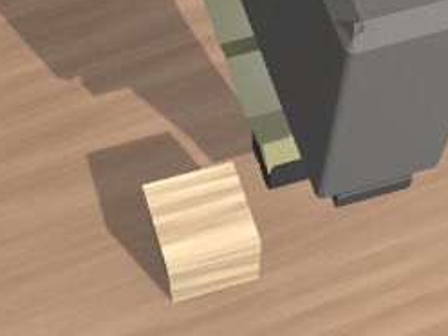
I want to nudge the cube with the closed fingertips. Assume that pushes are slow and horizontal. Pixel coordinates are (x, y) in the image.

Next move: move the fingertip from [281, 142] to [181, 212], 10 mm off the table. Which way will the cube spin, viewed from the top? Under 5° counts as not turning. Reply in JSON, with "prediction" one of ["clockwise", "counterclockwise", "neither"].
{"prediction": "counterclockwise"}

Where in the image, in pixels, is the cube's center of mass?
[201, 233]

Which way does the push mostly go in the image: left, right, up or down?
left
